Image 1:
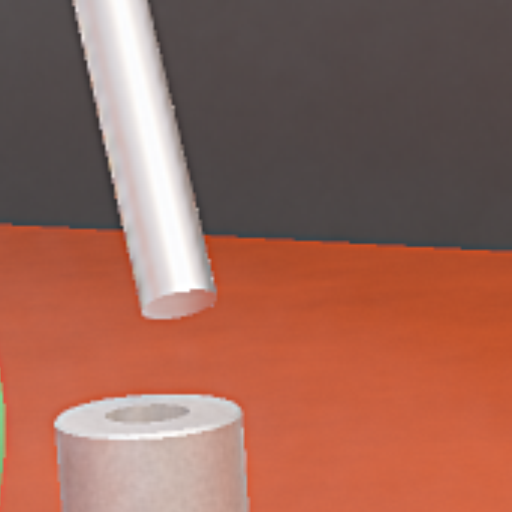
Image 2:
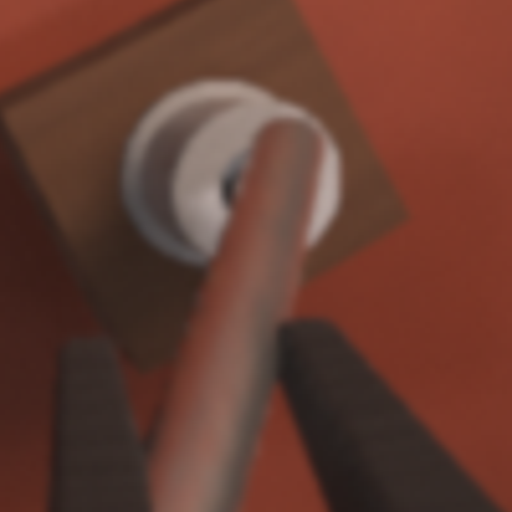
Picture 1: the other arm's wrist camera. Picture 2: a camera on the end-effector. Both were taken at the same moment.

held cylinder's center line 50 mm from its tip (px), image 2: [206, 428]
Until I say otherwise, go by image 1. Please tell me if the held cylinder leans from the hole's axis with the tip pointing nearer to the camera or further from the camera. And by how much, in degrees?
nearer, 29°
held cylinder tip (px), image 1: [179, 304]
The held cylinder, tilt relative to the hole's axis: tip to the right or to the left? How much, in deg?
right, 8°
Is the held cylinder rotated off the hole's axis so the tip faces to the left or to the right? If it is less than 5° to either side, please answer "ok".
right
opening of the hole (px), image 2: [258, 185]
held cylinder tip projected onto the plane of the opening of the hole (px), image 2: [258, 144]
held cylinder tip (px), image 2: [287, 150]
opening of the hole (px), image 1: [146, 413]
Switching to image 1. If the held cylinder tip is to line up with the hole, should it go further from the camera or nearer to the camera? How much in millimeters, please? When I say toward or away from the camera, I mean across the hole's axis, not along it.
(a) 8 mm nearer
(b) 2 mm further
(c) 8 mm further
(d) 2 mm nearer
b
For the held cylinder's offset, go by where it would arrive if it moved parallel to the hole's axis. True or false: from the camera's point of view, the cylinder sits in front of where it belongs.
True
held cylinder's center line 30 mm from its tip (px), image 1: [121, 51]
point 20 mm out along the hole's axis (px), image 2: [310, 201]
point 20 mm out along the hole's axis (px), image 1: [132, 225]
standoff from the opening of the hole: 12 mm
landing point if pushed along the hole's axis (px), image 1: [187, 415]
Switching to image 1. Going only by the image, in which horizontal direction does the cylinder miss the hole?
Rightward
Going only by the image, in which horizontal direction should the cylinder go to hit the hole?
Leftward
